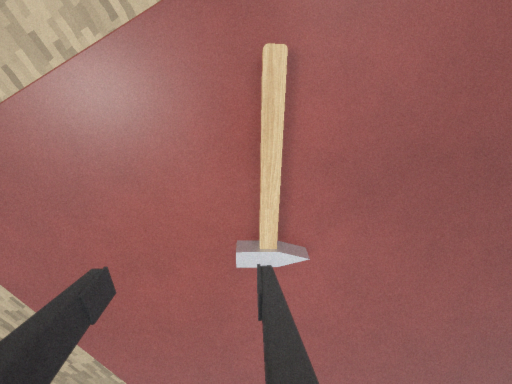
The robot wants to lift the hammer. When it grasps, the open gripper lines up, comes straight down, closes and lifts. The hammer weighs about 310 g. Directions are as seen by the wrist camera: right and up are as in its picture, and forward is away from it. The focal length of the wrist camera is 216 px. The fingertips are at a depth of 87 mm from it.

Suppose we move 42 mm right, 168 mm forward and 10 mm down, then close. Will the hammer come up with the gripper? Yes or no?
Yes

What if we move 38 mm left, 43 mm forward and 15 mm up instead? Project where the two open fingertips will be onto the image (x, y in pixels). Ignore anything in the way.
(96, 225) and (193, 223)

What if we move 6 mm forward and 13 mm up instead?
(121, 244) and (257, 242)
